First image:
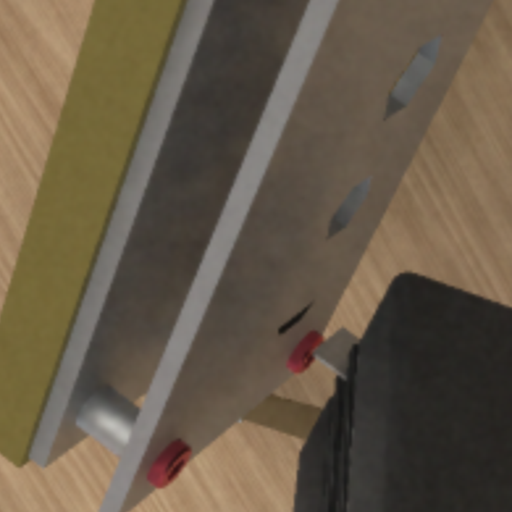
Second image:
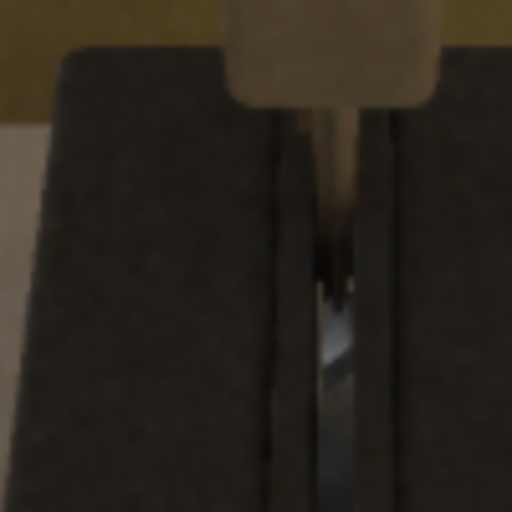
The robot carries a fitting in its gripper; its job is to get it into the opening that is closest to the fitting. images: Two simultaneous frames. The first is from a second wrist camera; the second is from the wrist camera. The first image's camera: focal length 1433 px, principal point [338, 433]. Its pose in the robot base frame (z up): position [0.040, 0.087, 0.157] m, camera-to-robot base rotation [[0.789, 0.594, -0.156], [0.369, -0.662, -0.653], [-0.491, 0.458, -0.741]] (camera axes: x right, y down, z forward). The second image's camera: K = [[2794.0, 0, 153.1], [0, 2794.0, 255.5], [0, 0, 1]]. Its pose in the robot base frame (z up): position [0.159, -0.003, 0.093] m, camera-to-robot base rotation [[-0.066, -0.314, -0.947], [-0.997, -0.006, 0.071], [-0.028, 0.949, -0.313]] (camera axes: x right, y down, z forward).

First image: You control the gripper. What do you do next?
It's lined up and straight, so push it straight in.
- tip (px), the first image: [325, 343]
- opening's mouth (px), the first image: [293, 321]
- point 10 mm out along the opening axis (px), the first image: [372, 379]
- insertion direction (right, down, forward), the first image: [-0.79, -0.59, 0.16]
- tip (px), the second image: [337, 314]
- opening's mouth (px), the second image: [341, 332]
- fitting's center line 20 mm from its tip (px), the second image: [335, 193]
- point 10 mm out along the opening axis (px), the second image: [340, 278]
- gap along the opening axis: 4.0 mm
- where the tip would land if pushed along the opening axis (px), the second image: [337, 335]
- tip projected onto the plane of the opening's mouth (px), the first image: [293, 320]

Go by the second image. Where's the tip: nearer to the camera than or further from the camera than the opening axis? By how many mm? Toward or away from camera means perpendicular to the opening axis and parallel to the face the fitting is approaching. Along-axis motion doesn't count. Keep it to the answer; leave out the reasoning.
0.2 mm nearer
